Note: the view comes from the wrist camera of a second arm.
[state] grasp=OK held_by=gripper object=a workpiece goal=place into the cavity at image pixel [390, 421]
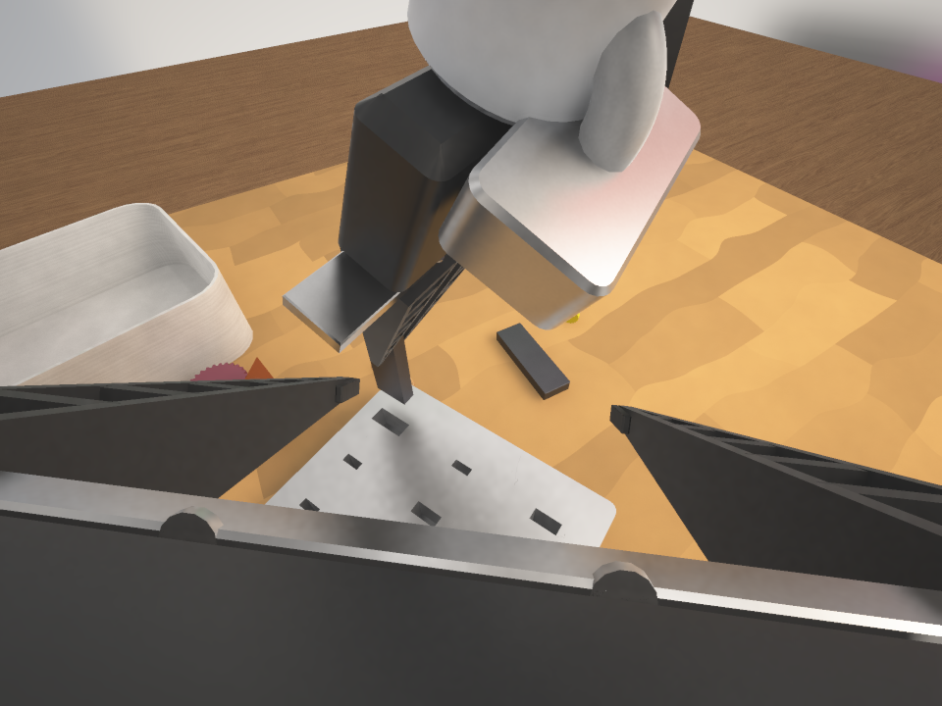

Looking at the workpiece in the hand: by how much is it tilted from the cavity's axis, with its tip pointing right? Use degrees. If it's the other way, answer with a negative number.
0
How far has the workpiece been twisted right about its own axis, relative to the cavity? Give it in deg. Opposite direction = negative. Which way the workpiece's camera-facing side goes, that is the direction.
+1
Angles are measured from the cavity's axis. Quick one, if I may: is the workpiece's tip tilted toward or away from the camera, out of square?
Away
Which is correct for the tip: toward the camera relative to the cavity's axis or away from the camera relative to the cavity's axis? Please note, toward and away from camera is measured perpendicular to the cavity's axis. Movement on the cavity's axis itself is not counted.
away
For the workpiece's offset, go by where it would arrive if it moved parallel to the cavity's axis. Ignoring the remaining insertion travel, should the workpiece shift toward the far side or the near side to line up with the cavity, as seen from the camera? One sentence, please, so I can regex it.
It should shift toward the near side.
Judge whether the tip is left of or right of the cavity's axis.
right
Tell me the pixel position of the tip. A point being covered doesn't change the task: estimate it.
(395, 391)
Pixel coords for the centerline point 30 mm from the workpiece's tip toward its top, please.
(389, 363)
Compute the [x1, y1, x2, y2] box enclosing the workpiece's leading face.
[379, 380, 412, 404]
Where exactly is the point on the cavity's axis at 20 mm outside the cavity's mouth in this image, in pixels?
(385, 404)
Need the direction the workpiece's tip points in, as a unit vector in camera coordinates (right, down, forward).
[-0.01, 0.62, 0.78]
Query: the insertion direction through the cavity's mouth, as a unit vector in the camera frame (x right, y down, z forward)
[0.01, 0.65, 0.76]
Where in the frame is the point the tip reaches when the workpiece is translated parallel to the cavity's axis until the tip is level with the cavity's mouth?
(399, 406)
